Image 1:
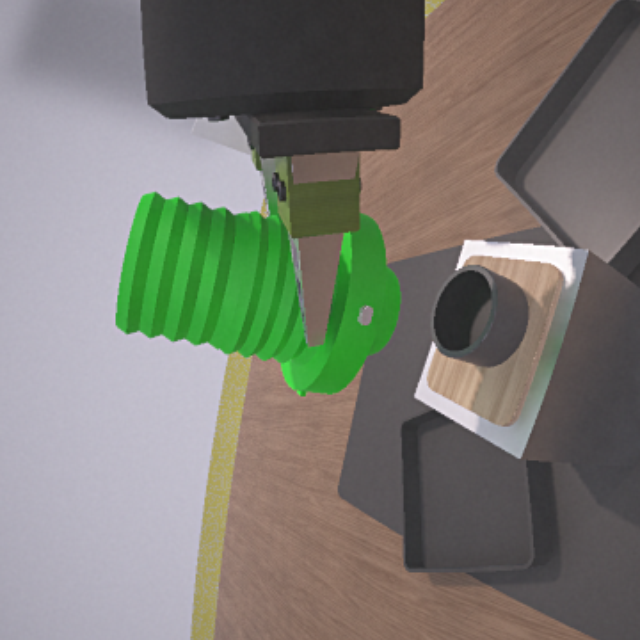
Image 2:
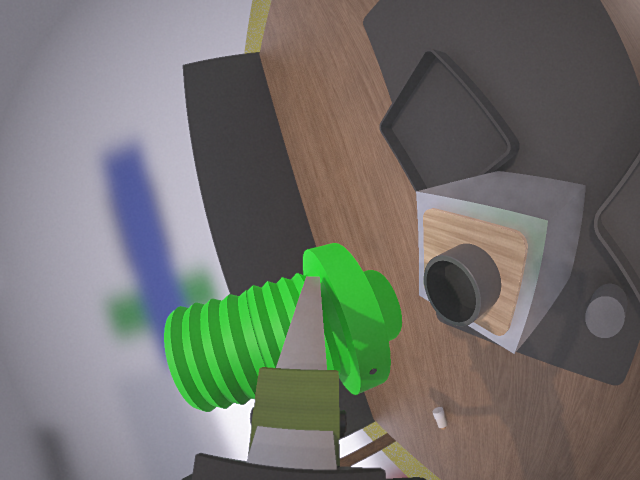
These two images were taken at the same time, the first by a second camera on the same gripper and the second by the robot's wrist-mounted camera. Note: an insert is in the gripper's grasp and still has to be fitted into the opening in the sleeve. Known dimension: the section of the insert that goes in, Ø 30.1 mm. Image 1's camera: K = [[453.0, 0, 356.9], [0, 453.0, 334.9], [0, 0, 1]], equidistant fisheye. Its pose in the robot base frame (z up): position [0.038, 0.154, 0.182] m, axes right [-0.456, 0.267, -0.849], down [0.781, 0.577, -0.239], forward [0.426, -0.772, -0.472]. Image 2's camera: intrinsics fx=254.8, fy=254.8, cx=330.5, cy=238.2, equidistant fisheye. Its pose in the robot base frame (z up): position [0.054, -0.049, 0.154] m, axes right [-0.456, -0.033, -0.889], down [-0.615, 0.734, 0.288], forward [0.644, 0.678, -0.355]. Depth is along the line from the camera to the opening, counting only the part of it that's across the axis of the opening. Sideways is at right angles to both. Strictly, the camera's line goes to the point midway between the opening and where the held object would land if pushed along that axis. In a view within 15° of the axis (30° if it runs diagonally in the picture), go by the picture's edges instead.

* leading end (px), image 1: [377, 311]
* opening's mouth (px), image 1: [461, 310]
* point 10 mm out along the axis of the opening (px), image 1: [440, 302]
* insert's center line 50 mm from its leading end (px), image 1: [227, 279]
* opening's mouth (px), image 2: [449, 292]
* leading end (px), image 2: [382, 304]
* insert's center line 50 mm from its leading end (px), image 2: [260, 343]
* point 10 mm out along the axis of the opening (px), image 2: [434, 301]
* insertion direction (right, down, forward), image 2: [0.89, -0.29, 0.35]
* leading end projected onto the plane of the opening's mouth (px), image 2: [434, 276]
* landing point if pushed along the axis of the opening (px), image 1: [446, 333]
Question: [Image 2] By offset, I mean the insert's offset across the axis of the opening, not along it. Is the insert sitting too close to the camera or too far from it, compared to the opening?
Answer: Too far
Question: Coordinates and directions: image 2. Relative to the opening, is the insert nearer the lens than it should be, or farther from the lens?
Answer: Farther
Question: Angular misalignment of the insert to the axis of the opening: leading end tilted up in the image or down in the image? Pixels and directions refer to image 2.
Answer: down
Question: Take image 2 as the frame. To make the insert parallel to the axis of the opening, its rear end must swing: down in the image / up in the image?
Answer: down
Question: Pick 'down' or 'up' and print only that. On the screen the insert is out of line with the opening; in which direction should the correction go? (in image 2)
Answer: down
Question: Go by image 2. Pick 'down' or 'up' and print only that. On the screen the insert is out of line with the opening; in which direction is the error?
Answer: up
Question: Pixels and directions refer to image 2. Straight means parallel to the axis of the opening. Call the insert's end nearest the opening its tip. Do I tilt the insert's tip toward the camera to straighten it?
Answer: No.
